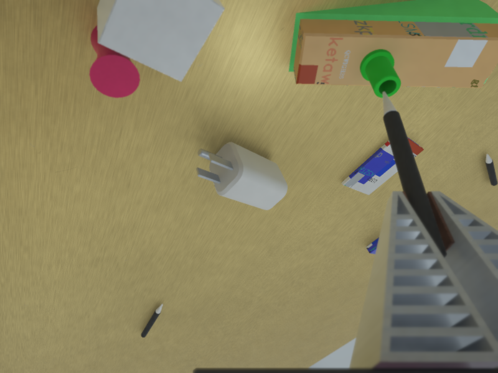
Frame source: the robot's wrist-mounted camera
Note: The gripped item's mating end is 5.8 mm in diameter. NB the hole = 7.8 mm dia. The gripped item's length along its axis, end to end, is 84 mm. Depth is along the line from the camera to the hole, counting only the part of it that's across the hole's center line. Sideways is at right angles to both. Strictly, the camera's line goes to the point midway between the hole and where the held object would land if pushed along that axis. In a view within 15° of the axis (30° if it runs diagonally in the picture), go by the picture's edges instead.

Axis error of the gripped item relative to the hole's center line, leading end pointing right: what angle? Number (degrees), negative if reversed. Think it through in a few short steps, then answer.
Leading end at x=383, y=92
50 mm back along its center line: x=408, y=173
If it were straight, that would be at x=422, y=172
The difference has a component of 12.2 px left
At about 3.12 px/mm, that's 12.2 / 3.12 = 3.9 mm
Its tail end leans asin(3.9 / 50) = 4° that way, so its leading end points right
Final answer: 4
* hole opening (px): x=387, y=87
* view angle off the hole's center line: 39°
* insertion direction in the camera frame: [0.00, -0.76, 0.65]
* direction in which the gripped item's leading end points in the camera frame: [0.09, -0.76, 0.64]
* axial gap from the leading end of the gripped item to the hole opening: 2.5 mm
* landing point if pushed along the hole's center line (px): x=382, y=89
